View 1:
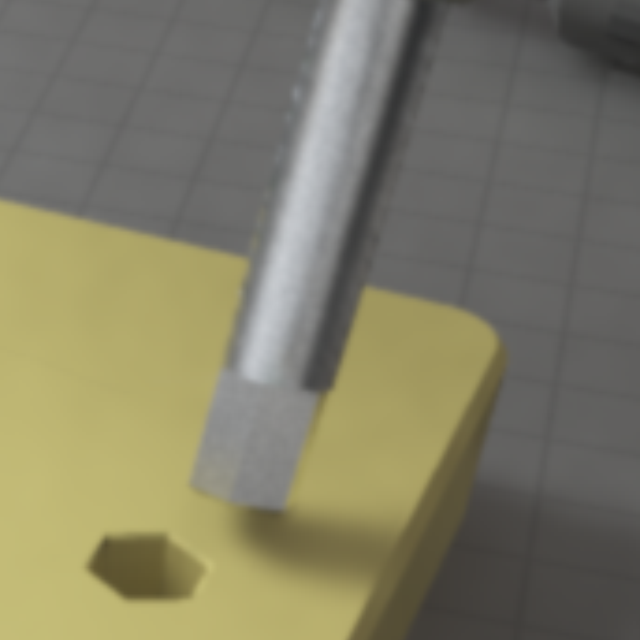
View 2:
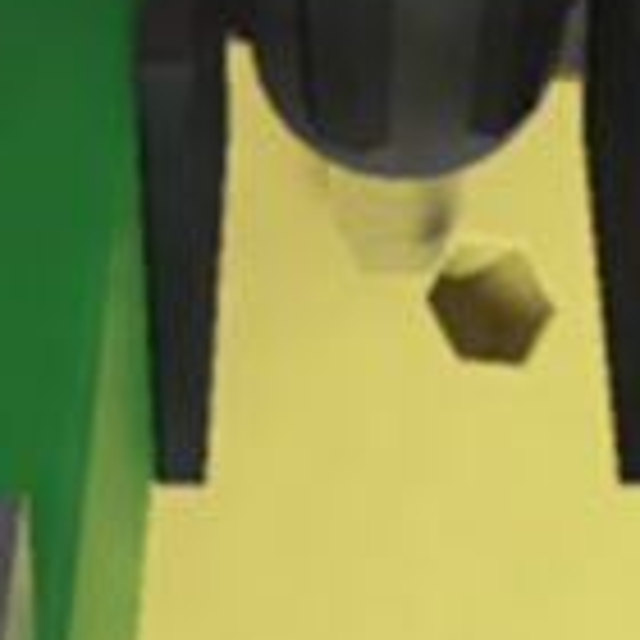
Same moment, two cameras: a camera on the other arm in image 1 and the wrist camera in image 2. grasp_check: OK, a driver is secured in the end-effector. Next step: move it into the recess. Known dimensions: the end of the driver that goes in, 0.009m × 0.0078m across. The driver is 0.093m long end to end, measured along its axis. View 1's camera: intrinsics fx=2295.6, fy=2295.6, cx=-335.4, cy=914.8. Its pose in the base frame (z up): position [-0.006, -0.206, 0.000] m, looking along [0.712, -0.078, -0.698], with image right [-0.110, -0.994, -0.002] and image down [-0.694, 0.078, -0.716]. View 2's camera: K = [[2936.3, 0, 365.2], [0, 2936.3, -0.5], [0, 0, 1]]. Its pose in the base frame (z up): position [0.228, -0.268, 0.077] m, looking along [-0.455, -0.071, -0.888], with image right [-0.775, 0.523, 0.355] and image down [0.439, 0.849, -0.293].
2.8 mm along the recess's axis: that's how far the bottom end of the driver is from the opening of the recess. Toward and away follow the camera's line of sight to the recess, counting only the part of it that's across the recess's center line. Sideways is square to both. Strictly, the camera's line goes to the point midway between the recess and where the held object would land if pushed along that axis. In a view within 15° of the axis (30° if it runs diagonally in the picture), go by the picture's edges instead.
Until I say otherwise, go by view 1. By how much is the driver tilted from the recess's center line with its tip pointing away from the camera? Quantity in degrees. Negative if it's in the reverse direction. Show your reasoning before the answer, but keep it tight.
If it were straight, the driver would be seen about 57° from end-on
It's seen about 77° from end-on
Its tail end leans 77 - 57 = 20° away from the camera, so its tip points toward the camera
=> -20

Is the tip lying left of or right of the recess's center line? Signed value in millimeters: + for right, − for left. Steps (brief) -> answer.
Tip at [240, 499], recess at [148, 565]
Gap along the axis ≈ 2.8 mm
Pushed straight in, it lands at [234, 528]
Its miss has a component of 76.7 px right
Scale that way ≈ 12.75 px/mm
Offset = 76.7 / 12.75 = 6.0 mm
=> 6.0

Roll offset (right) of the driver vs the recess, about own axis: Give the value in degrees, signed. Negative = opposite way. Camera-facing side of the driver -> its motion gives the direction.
0

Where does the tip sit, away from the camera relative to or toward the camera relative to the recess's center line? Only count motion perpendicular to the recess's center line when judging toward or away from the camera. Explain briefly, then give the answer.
View 1: tip at [240, 499], recess at [148, 565]
View 2: tip at [397, 220], recess at [491, 300]
Let g be the gap along the axis, d the offset away from view 1's camera, and s the offset to the right in view 1
s ≈ 6.0 mm
In view 1 it looks 6.2 mm out along the axis: 0.82 g + 0.57 d - 0.01 s = 6.2
In view 2 it looks -3.2 mm out along the axis: 0.44 g - 0.86 d + 0.26 s = -3.2
Solving: g = 2.8 mm, d = 7.0 mm
=> Away

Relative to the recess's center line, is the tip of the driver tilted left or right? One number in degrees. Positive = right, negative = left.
-5
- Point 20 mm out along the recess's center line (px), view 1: [188, 340]
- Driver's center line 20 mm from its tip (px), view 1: [313, 245]
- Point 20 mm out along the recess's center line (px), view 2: [614, 237]
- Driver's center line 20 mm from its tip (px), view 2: [400, 138]
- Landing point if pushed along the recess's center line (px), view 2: [382, 229]
